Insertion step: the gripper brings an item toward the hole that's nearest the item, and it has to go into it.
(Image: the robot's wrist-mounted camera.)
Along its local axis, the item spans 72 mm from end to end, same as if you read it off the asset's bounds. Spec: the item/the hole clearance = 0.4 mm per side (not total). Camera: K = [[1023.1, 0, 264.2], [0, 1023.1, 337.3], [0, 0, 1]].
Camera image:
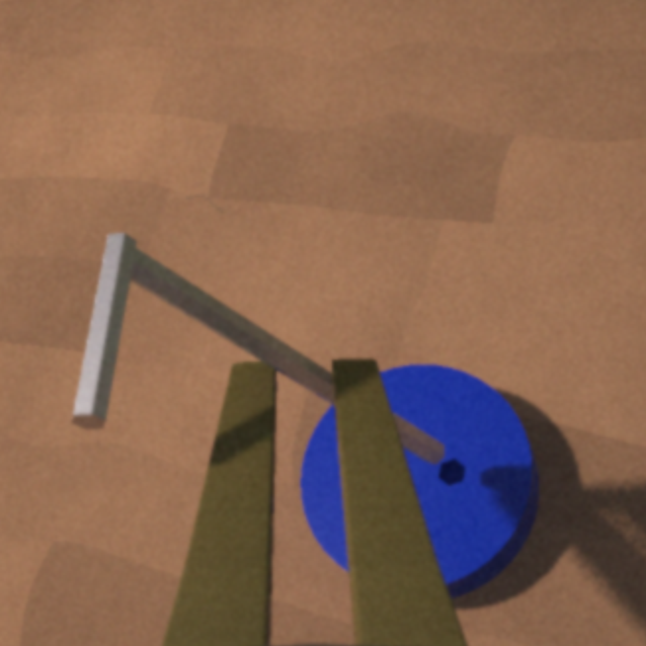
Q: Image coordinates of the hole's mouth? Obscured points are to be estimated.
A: (451, 472)

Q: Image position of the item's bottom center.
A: (436, 454)

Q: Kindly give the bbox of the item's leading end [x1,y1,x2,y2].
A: [426, 443, 445, 465]

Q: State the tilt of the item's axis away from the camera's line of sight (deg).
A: 43

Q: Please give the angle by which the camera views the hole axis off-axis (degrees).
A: 22

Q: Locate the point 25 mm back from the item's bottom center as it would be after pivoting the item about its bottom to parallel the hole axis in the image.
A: (398, 397)

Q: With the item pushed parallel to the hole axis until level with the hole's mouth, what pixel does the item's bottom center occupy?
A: (449, 474)

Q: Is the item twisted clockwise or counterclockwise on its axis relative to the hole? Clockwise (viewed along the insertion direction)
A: counterclockwise

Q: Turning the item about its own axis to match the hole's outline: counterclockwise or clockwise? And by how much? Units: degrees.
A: 17° clockwise

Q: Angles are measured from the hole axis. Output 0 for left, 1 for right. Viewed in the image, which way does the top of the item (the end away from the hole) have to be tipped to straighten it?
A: 1

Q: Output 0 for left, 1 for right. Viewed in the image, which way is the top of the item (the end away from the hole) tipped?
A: 0

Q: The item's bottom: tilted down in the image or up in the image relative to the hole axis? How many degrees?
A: 7° down

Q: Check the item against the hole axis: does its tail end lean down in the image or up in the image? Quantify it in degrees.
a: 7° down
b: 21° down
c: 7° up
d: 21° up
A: c
